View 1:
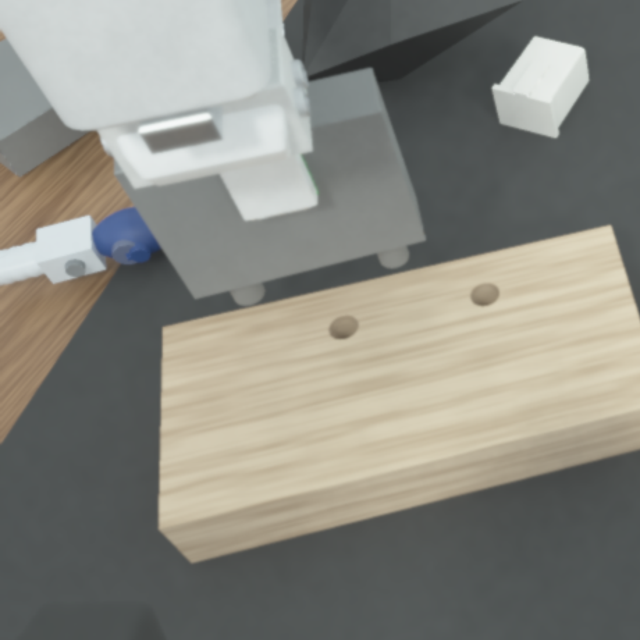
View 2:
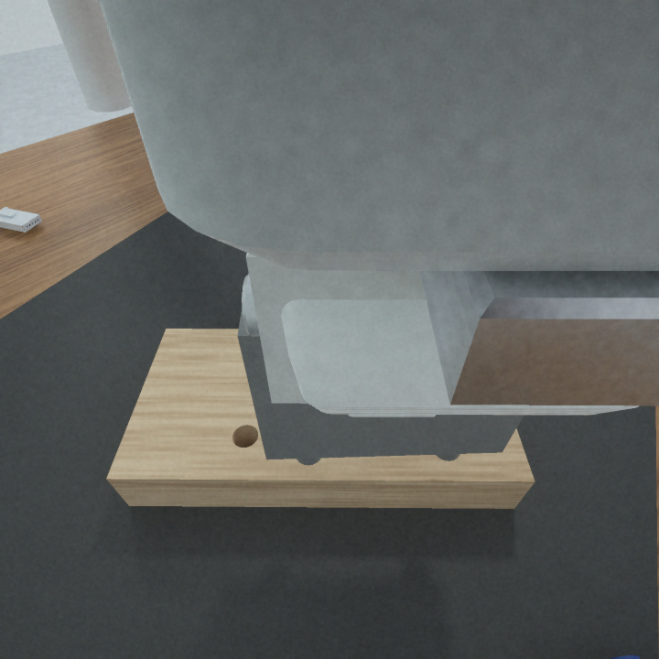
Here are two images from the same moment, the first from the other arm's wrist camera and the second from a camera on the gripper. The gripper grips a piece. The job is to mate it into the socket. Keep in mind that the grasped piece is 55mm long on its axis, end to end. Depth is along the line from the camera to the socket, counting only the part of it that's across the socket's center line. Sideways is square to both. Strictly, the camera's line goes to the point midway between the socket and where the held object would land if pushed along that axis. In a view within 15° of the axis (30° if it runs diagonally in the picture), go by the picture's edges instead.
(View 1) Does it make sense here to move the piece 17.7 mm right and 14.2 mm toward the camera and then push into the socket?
No. Roll the piece 2° clockwise, as seen from its upper end. Then make that move, and guide it straight in.

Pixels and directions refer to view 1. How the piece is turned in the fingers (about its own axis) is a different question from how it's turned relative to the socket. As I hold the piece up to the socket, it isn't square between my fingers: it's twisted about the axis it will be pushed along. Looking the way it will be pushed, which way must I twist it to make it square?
Clockwise
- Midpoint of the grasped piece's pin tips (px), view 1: (323, 276)
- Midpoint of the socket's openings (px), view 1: (414, 310)
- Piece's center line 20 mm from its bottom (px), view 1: (298, 225)
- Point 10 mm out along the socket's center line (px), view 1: (405, 287)
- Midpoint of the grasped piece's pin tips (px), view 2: (377, 451)
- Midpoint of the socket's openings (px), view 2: (306, 436)
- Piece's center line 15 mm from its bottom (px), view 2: (382, 421)
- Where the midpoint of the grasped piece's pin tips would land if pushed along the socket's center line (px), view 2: (375, 467)
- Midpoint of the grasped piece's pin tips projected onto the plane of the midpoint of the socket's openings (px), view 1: (334, 299)

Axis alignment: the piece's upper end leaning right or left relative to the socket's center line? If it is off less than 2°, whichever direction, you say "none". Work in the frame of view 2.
none
